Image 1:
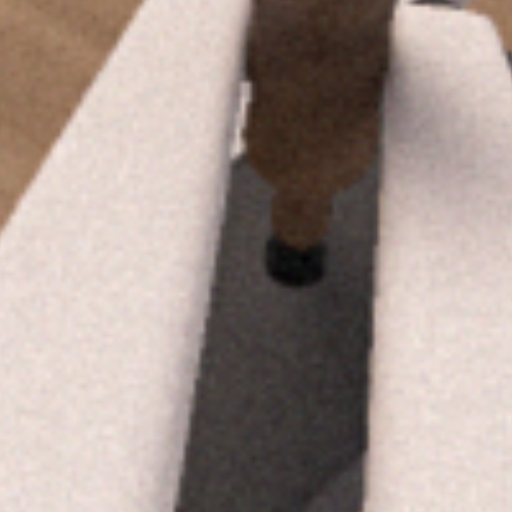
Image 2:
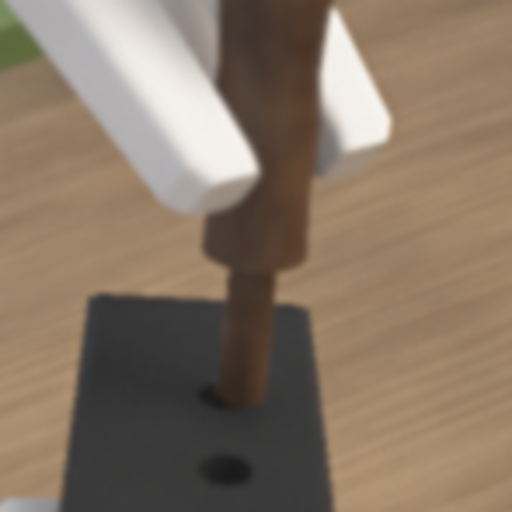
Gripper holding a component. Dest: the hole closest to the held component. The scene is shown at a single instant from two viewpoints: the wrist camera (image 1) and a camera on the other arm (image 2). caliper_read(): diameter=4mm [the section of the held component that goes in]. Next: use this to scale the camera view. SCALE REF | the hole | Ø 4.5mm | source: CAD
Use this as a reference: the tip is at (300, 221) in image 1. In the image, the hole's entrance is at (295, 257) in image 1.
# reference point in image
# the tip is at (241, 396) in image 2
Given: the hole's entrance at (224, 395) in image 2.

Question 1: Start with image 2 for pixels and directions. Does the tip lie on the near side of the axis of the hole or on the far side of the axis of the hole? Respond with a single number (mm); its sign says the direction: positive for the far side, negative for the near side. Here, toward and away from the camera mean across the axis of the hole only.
-1.7

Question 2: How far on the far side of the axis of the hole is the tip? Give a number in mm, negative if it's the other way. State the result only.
-1.7

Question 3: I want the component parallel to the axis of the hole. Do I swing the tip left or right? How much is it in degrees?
0 deg

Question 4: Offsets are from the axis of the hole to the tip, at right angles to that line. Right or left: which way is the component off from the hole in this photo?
It's off to the right.
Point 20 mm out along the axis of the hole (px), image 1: (308, 130)
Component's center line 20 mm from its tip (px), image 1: (314, 88)
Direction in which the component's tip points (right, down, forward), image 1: [-0.03, 0.47, 0.88]
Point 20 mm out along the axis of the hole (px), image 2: (241, 177)
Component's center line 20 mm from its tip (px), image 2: (261, 174)
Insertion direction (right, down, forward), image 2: [-0.03, 0.81, 0.59]
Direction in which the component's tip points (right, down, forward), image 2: [-0.03, 0.81, 0.59]
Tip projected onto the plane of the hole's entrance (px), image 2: (240, 407)
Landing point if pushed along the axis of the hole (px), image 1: (299, 228)
